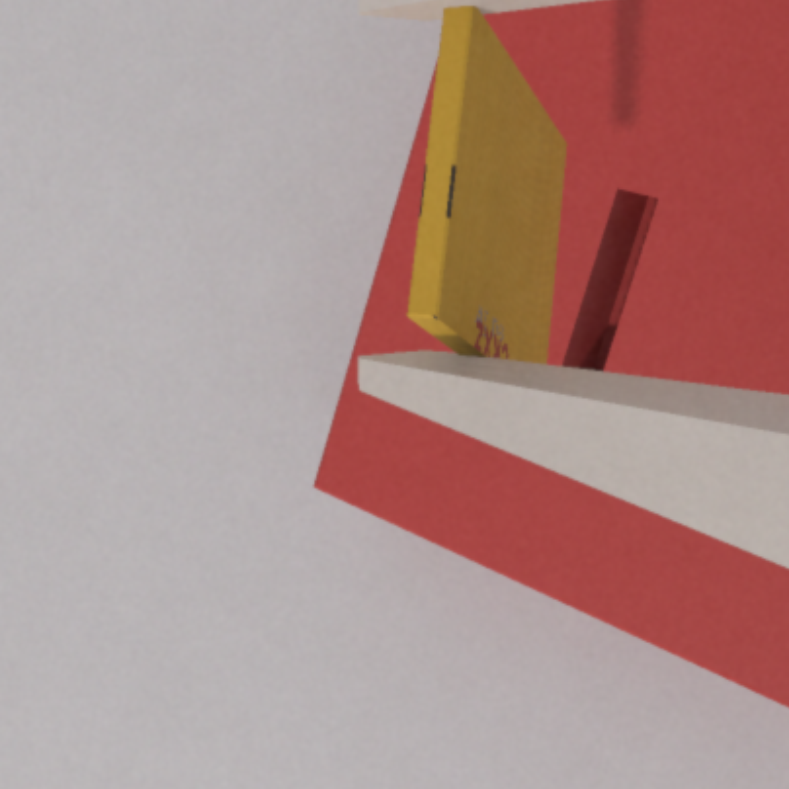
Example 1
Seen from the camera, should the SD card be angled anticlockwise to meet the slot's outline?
No

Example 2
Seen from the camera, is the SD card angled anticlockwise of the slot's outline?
Yes

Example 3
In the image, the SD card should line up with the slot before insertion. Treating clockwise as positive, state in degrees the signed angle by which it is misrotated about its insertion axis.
-15°

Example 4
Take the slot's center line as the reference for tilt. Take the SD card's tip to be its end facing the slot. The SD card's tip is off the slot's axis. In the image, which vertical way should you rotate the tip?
Up

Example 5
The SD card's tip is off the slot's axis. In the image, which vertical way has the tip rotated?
Down

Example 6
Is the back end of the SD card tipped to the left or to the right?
right

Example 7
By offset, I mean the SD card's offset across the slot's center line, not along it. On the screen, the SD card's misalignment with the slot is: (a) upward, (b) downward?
(a) upward

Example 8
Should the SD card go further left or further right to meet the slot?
left

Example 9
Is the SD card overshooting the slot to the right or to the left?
right
